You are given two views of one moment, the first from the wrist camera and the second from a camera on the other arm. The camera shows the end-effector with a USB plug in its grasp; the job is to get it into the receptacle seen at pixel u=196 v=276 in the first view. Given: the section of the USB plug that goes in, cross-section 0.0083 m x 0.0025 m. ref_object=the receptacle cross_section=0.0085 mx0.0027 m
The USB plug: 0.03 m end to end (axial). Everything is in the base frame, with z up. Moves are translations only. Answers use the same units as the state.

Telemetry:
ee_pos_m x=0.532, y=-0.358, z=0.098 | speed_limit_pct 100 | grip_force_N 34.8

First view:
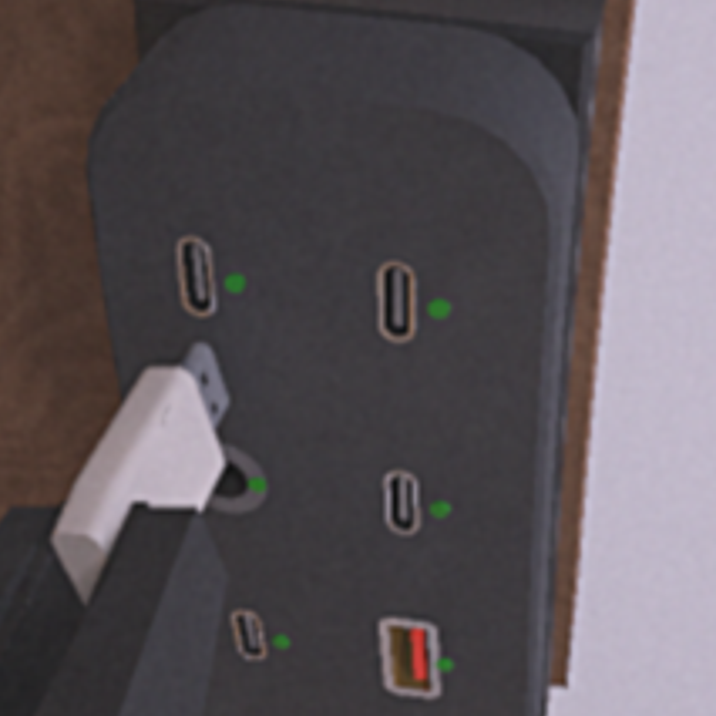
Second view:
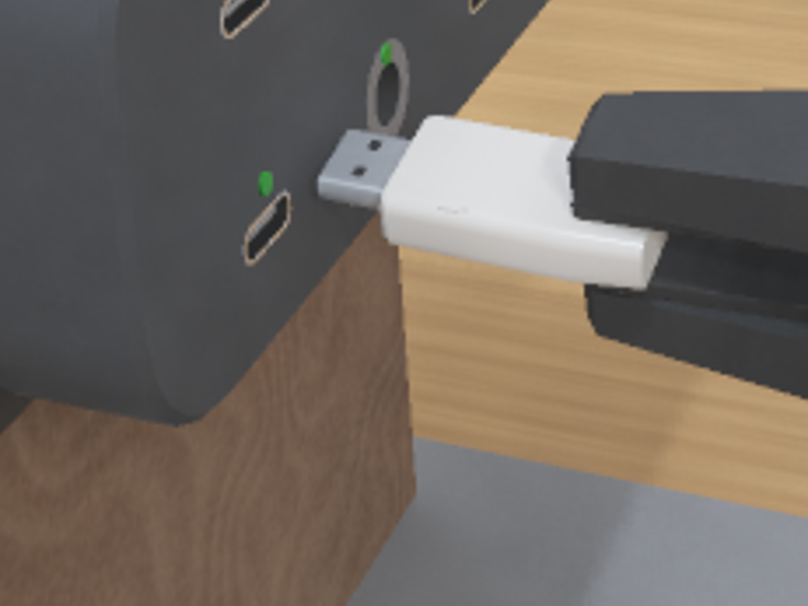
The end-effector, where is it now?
x=0.532, y=-0.358, z=0.098
